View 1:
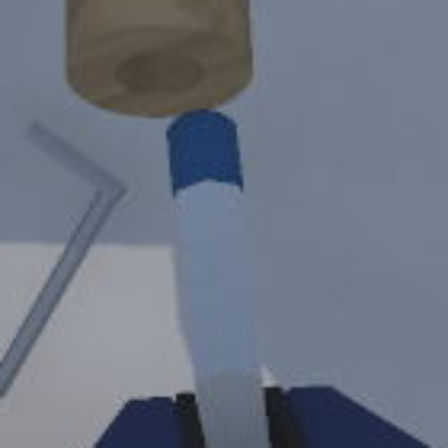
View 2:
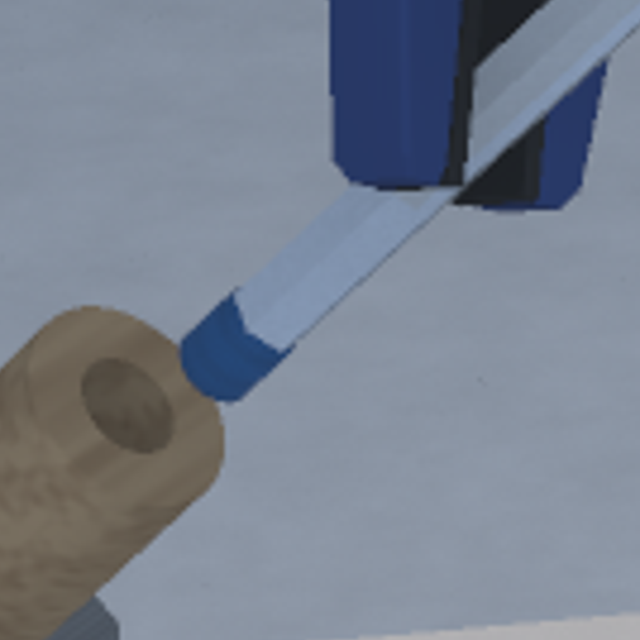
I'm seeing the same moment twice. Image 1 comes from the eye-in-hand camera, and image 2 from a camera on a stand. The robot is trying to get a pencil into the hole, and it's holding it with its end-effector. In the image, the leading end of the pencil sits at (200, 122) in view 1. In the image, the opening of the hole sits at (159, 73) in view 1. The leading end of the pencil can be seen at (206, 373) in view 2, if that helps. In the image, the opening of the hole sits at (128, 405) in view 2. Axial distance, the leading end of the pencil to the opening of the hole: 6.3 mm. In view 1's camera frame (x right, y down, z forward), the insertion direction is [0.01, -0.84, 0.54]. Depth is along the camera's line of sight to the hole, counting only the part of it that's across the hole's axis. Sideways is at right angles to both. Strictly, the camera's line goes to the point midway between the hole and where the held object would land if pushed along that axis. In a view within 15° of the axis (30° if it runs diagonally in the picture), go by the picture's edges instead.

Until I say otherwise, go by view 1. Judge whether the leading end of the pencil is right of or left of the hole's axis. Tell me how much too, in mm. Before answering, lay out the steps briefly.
Leading end at (200, 122), hole at (159, 73)
Gap along the axis ≈ 6.3 mm
Pushed straight in, it lands at (198, 72)
Its miss has a component of 39.6 px right
Scale that way ≈ 8.98 px/mm
Offset = 39.6 / 8.98 = 4.4 mm
Answer: right, 4.4 mm
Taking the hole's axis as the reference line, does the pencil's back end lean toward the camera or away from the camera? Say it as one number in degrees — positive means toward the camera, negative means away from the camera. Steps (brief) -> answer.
If it were straight, the pencil would be seen about 62° from end-on
It's seen about 60° from end-on
Its back end leans 62 - 60 = 2° toward the camera, so its leading end points away from the camera
Answer: 2
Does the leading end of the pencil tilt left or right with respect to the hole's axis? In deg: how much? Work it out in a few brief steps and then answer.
Leading end at (200, 122)
30 mm back along its center line: (228, 382)
If it were straight, that would be at (210, 387)
The difference has a component of 17.5 px right
At about 10.03 px/mm, that's 17.5 / 10.03 = 1.7 mm
Its back end leans asin(1.7 / 30) = 3° that way, so its leading end points left
Answer: left, 3°
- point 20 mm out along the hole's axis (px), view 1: (163, 239)
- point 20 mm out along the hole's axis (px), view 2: (254, 286)
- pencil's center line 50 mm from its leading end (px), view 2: (553, 51)
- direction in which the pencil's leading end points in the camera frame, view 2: [-0.66, 0.62, 0.43]
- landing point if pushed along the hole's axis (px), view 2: (167, 409)
